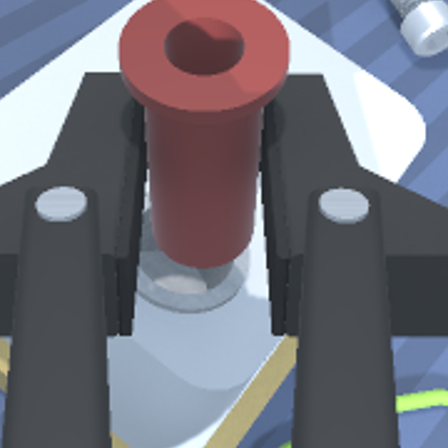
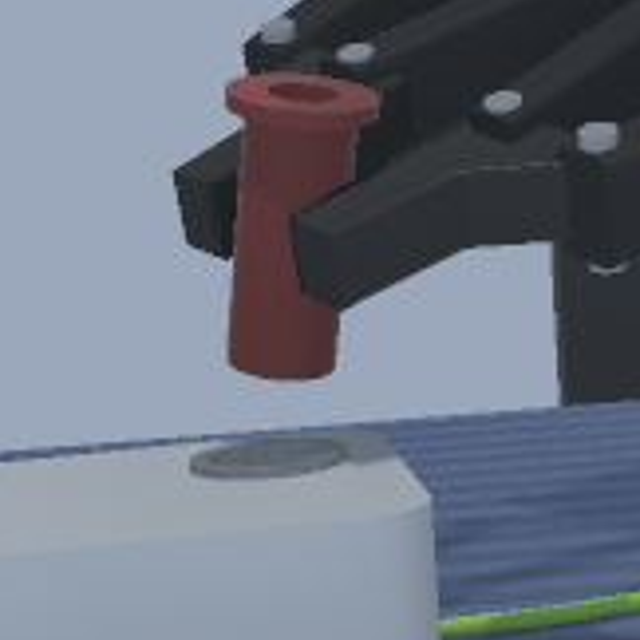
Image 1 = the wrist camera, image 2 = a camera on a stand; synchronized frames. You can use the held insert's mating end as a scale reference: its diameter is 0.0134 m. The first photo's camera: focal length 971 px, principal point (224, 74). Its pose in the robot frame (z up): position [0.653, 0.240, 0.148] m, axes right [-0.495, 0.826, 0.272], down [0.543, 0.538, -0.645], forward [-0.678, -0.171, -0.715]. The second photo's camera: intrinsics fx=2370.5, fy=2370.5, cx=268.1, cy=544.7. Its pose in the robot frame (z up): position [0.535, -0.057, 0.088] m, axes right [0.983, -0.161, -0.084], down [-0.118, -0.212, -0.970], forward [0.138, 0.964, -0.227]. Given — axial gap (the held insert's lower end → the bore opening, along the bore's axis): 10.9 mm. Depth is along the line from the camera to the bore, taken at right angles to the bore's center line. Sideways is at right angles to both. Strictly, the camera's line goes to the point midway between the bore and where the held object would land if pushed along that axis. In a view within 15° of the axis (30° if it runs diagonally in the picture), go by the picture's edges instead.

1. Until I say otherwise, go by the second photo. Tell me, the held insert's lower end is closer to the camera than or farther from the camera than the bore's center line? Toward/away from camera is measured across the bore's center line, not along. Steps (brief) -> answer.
The second photo: lower end at (281, 361), bore at (268, 453)
The first photo: lower end at (203, 223), bore at (183, 245)
Let g be the gap along the axis, d the offset away from the second photo's camera, and s the offset to the right in the second photo
s ≈ 2.5 mm
In the second photo it looks 11.0 mm out along the axis: 0.98 g + 0.19 d = 11.0
In the first photo it looks 1.1 mm across the axis (right is positive): 0.94 d - 0.34 s = 1.1
Solving: g = 10.8 mm, d = 2.1 mm
So: farther
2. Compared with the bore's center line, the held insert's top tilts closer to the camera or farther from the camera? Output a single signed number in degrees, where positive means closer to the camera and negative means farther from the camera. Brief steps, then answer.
If it were straight, the held insert would be seen about 81° from end-on
It's seen about 70° from end-on
Its top leans 81 - 70 = 11° closer to the camera, so its lower end points farther from the camera
So: 11
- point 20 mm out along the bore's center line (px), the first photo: (221, 163)
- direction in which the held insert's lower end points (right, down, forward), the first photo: [-0.02, 0.68, 0.74]
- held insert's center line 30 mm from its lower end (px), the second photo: (300, 120)
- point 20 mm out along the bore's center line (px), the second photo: (254, 290)
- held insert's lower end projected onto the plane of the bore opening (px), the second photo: (288, 448)
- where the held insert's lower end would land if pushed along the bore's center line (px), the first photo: (182, 265)
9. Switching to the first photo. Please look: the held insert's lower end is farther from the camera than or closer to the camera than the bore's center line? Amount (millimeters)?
closer, 3.0 mm
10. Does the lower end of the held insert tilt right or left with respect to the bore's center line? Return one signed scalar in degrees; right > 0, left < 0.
14
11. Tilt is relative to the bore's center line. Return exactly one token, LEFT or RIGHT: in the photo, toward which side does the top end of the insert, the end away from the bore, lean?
LEFT
